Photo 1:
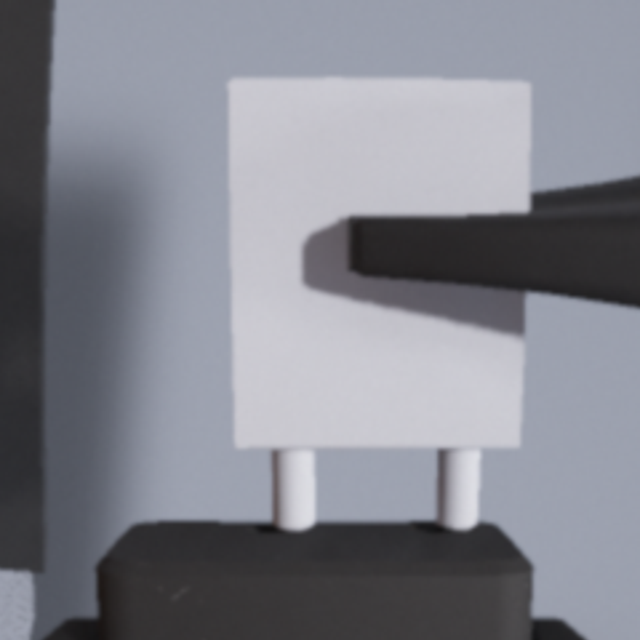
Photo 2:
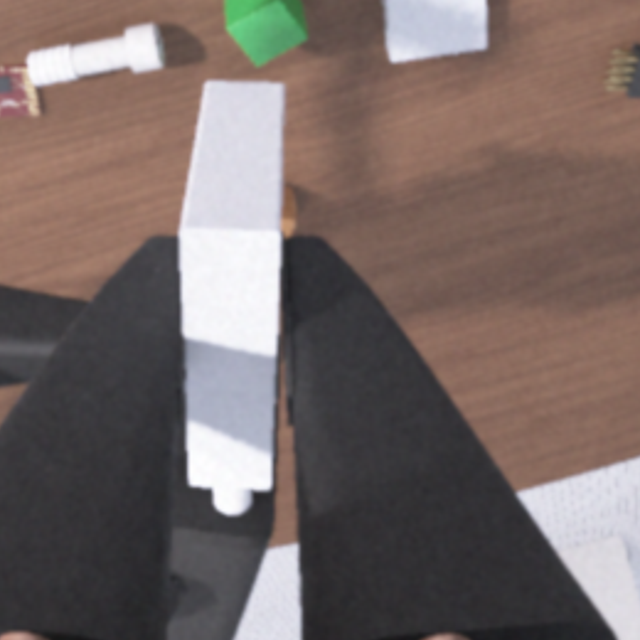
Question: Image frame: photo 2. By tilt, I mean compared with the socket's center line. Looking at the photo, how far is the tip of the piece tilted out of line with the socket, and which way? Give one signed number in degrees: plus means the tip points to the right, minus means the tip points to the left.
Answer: 9°
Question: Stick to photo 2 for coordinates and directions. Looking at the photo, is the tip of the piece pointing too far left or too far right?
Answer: It's pointing too far right.
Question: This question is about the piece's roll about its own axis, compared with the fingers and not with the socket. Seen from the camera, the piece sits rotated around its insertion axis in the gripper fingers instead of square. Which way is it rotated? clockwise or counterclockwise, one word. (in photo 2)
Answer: clockwise
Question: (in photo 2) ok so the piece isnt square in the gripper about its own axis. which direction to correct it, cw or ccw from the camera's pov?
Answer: ccw
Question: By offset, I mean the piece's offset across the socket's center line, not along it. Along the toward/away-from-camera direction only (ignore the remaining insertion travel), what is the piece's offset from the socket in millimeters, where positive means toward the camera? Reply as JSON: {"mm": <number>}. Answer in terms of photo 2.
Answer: {"mm": 3.4}
